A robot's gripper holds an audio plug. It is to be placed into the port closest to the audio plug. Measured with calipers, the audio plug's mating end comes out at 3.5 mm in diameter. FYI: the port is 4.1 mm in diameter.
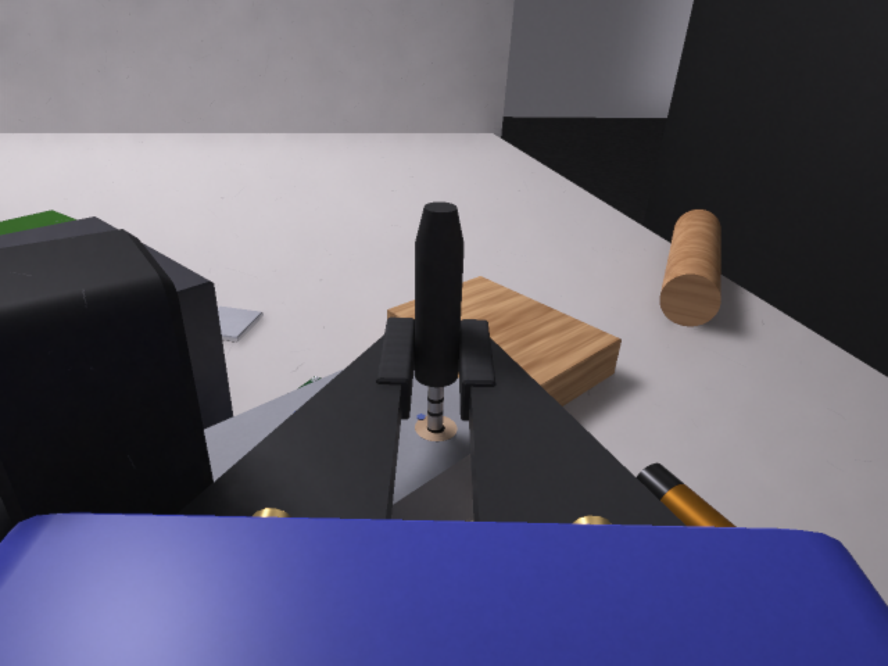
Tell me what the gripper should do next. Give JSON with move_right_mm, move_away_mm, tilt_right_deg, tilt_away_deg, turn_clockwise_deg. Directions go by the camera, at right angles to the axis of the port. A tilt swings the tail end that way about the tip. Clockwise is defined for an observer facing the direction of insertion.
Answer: {"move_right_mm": 0.3, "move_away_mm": 0.0, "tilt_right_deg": 1, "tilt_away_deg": 1, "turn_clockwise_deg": 0}
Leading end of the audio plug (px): (434, 427)
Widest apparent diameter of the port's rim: 18 px
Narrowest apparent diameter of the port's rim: 11 px
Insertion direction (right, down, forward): [-0.05, 0.87, 0.49]
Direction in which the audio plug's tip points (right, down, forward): [-0.03, 0.86, 0.50]

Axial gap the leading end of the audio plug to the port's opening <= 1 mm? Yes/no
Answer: Yes
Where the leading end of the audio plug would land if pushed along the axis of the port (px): (434, 427)
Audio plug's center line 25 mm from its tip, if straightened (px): (440, 328)
